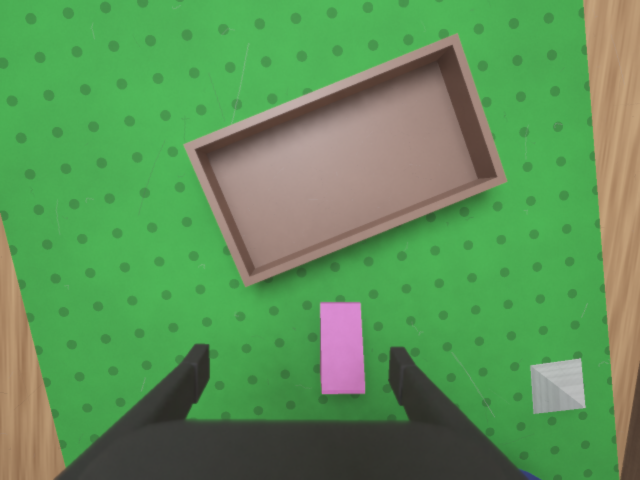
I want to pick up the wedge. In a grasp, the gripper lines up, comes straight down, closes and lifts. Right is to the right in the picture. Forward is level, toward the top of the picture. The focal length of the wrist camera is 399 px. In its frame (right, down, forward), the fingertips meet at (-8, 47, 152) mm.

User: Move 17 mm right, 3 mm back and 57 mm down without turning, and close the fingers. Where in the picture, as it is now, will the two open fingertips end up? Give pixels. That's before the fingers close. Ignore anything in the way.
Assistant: (268, 321) and (397, 323)

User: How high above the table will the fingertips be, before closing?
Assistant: 21 mm

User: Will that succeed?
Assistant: No

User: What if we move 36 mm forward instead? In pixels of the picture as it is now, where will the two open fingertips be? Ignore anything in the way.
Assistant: (206, 268) and (390, 272)

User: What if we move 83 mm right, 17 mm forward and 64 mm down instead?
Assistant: (393, 279) and (516, 281)

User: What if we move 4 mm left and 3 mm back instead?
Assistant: (199, 370) and (378, 372)

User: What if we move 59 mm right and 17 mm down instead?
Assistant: (358, 343) and (515, 345)

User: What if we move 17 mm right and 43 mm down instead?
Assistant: (265, 324) and (404, 326)

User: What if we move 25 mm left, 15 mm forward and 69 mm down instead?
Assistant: (192, 282) and (317, 285)

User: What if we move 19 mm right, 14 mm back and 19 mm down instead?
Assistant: (266, 373) and (422, 375)
